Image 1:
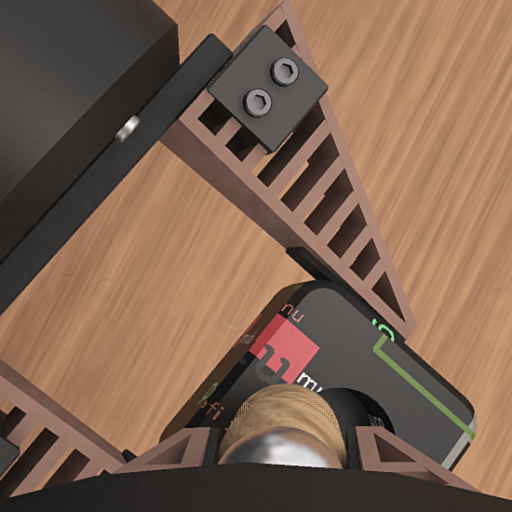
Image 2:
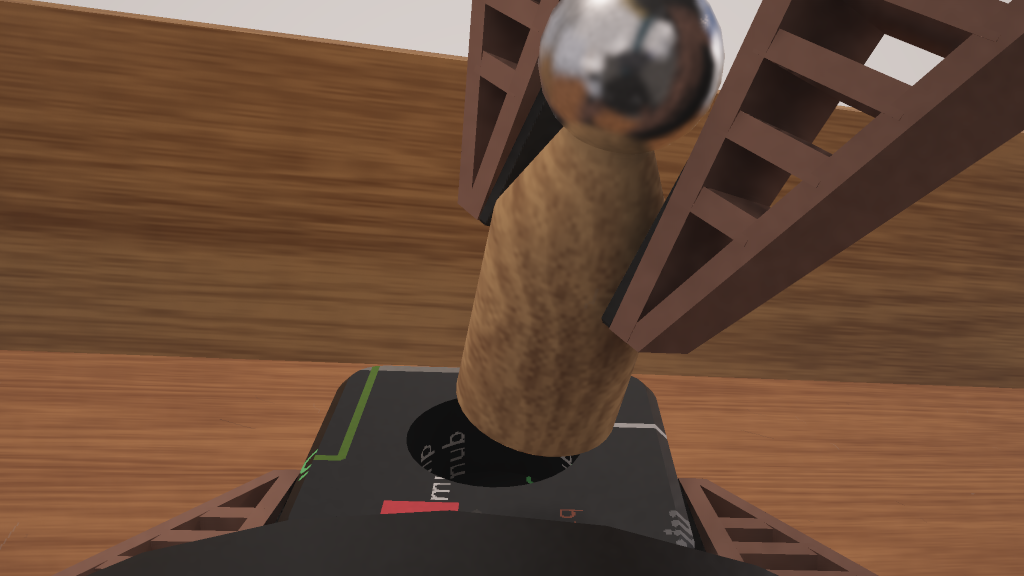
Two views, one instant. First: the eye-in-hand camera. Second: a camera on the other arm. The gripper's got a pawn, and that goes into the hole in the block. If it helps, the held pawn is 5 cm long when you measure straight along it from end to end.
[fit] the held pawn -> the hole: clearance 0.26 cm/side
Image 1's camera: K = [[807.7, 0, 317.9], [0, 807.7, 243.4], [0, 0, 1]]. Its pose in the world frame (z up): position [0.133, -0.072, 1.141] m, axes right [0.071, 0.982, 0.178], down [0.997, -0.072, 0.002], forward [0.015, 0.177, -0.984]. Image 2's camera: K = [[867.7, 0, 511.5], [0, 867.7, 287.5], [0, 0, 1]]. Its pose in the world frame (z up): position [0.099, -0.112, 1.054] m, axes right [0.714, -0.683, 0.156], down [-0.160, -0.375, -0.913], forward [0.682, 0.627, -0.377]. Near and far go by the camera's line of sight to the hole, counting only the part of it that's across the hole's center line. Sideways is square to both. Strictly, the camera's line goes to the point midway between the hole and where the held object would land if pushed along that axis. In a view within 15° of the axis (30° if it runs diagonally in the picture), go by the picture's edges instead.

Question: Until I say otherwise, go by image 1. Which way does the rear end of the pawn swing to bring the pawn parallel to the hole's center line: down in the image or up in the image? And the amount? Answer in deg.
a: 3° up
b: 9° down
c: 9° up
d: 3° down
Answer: c
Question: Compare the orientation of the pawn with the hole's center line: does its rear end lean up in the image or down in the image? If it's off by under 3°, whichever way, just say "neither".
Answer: down
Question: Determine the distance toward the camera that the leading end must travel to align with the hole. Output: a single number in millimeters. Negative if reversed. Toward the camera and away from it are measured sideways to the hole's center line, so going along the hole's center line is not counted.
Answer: -14
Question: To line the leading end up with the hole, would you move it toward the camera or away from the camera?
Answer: away
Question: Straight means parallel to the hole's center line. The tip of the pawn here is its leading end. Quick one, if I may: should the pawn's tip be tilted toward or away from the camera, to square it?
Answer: Toward
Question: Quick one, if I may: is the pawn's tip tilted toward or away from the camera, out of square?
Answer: Away
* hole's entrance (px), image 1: [338, 451]
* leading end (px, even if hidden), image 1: [285, 438]
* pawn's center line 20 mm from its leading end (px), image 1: [282, 461]
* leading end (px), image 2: [535, 402]
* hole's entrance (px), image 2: [495, 436]
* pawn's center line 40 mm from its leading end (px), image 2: [626, 73]
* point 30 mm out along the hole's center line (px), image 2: [497, 225]
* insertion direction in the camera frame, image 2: [-0.02, 0.93, 0.37]
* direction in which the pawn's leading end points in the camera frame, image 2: [-0.20, 0.83, 0.52]
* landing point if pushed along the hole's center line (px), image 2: [532, 494]
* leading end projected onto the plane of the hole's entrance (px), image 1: [269, 429]
